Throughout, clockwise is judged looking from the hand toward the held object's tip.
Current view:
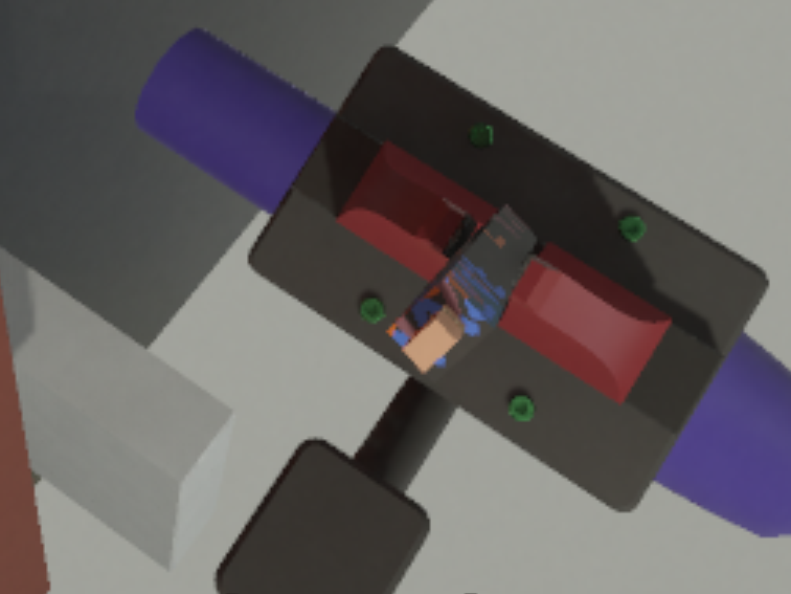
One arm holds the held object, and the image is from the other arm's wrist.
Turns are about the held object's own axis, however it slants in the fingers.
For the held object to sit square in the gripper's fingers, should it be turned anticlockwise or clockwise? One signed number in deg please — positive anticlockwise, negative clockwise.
-16
